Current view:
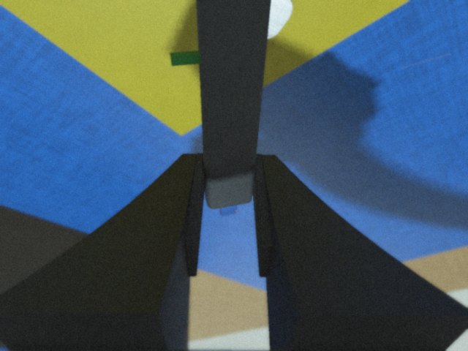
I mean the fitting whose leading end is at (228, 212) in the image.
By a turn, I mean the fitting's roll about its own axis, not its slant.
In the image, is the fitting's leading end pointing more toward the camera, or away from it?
away
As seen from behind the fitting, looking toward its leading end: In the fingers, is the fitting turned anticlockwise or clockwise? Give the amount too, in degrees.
anticlockwise, 14°
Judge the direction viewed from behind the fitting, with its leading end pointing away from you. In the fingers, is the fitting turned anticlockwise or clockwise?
anticlockwise
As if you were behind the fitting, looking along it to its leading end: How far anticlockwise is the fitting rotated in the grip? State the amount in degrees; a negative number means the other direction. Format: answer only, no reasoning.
14
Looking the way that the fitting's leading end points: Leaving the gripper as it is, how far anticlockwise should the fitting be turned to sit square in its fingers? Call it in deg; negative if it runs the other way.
-14
